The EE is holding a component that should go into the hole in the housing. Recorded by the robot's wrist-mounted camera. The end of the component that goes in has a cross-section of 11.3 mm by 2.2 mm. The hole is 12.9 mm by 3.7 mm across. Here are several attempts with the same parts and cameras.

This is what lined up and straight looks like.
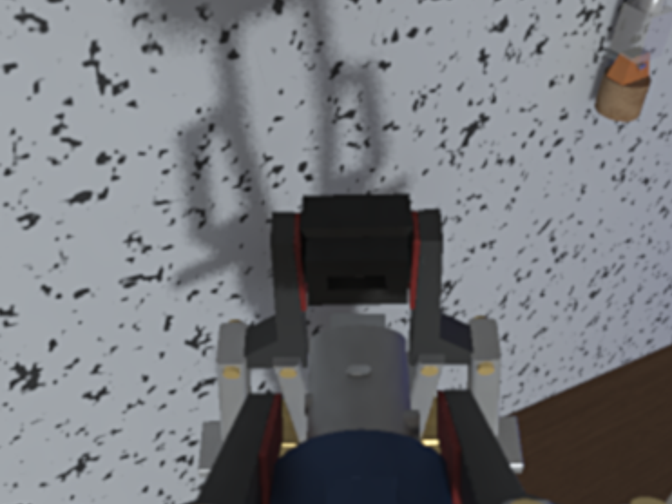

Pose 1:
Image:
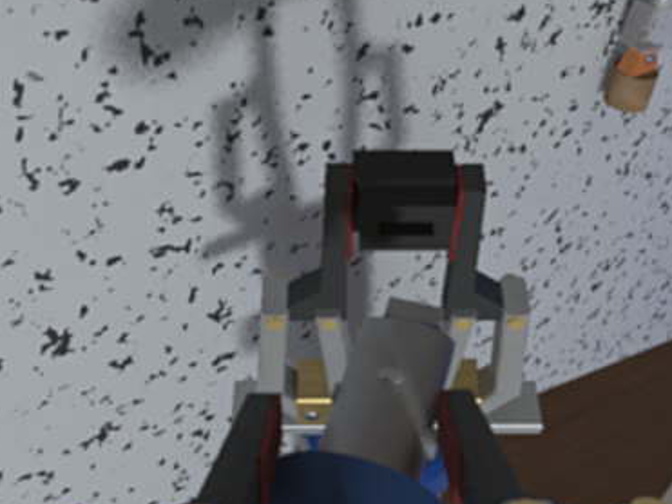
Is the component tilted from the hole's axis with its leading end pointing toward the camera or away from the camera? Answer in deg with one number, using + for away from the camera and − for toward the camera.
-11
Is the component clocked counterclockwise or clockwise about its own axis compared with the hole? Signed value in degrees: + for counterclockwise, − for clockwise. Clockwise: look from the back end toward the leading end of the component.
0
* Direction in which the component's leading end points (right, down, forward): [0.28, -0.76, 0.59]

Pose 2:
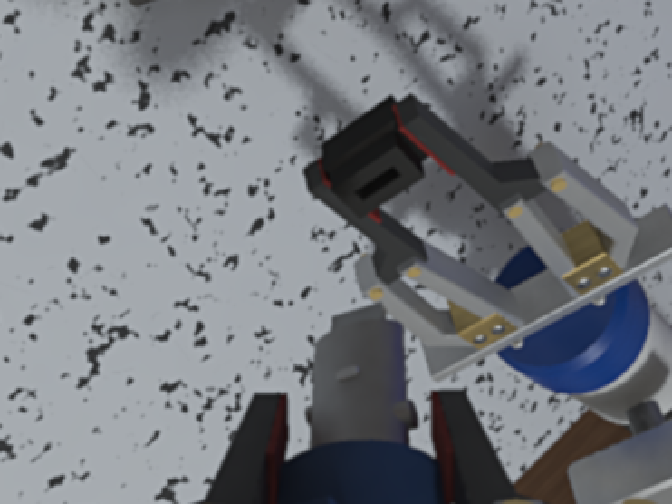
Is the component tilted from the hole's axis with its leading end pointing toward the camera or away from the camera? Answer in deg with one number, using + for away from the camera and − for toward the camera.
-2
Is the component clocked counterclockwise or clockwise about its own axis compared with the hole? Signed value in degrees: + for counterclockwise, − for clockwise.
-15
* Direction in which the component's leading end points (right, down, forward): [0.00, -0.69, 0.73]

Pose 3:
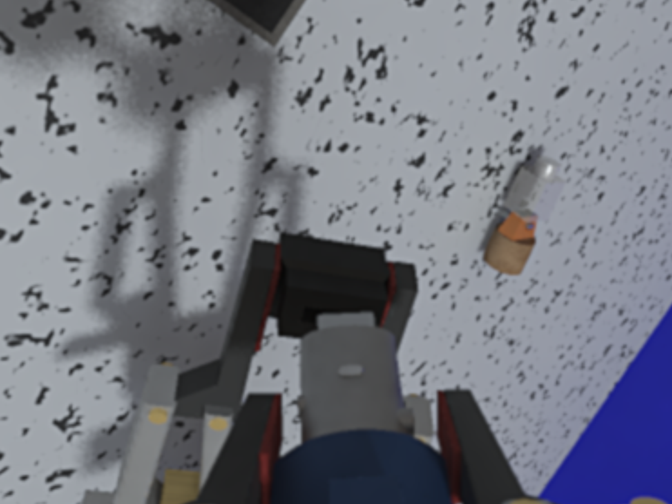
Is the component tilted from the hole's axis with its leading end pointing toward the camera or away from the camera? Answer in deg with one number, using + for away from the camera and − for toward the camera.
-11
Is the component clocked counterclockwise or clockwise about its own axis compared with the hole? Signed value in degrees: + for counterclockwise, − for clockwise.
14
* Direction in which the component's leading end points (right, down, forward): [-0.07, -0.63, 0.77]

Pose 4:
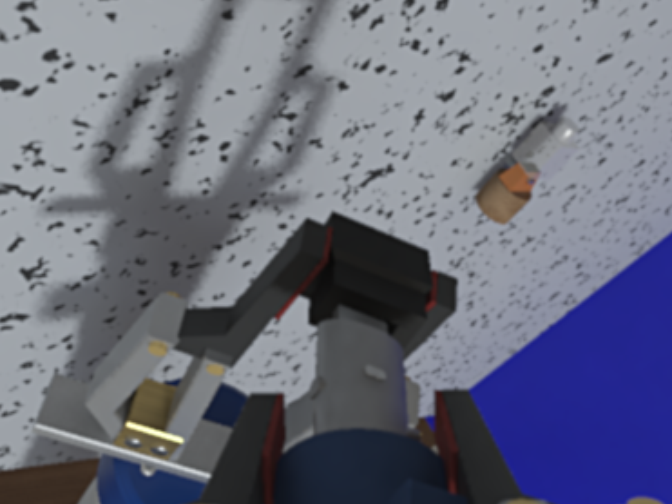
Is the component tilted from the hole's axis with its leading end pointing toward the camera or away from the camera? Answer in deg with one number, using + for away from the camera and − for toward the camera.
0
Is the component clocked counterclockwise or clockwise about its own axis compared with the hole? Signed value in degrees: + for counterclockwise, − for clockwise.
-1
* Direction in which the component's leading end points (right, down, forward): [-0.02, -0.63, 0.77]

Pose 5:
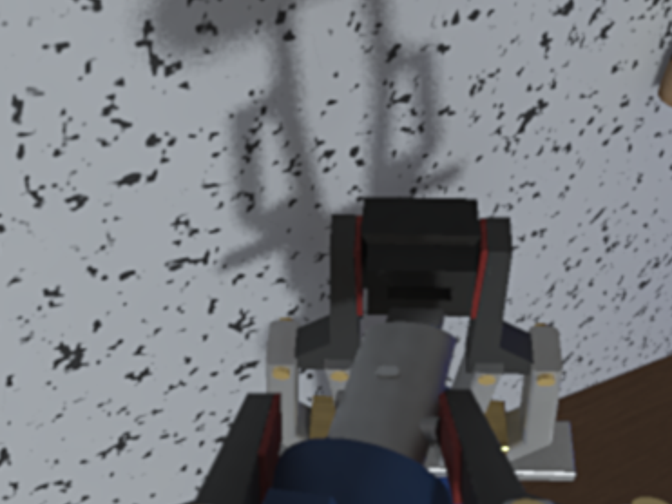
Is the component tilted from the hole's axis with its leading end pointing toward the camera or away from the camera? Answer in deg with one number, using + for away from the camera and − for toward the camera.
-3
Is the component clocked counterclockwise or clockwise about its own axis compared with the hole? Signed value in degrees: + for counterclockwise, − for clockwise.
13
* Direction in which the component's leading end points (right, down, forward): [0.27, -0.69, 0.67]

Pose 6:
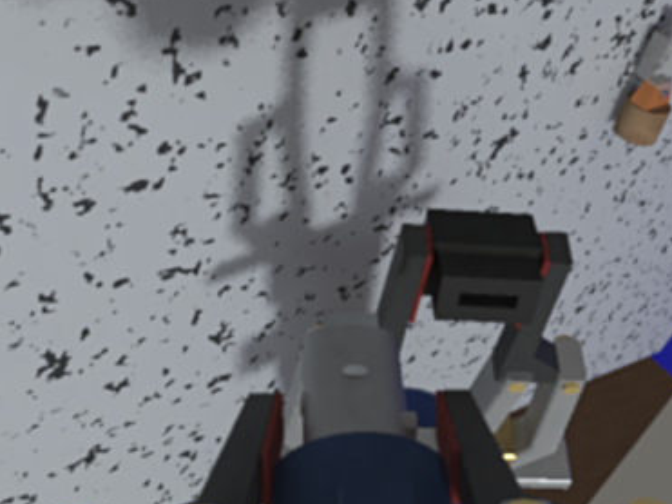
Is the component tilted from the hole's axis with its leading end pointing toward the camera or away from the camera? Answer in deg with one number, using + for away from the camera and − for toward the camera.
-1
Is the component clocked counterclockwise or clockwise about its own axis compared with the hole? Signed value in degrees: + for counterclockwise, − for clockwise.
1
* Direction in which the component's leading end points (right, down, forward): [-0.05, -0.64, 0.76]

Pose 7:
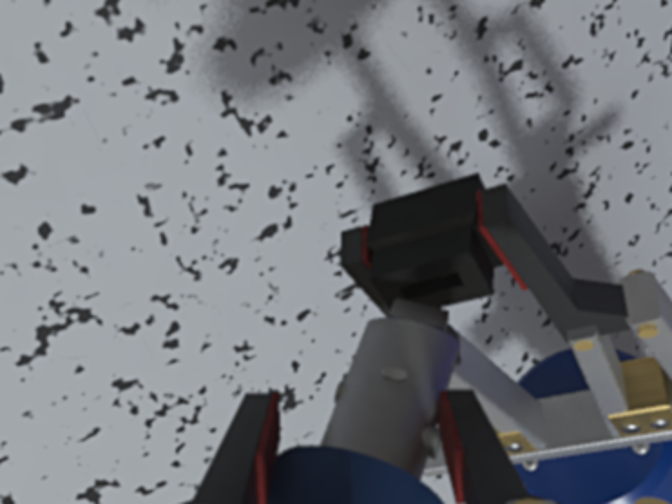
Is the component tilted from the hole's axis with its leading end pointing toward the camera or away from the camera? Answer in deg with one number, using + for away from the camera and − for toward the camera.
-6
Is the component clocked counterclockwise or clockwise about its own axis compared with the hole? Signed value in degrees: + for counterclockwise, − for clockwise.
-26
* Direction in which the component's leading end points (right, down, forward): [0.31, -0.73, 0.61]
